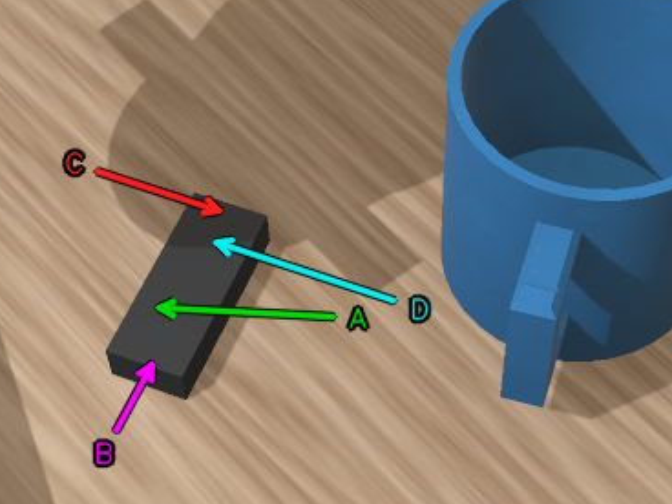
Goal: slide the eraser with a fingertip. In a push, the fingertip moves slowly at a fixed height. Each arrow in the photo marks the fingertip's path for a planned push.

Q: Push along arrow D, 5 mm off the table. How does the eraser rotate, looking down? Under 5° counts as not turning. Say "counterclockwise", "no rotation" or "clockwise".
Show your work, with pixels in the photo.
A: The push goes from (393, 300) to (216, 242).
In the photo, it goes mostly left.
The center of mass is at (190, 293).
The push's line passes above the center of mass.
Pushing left, above the center of mass, turns it counterclockwise.
Answer: counterclockwise
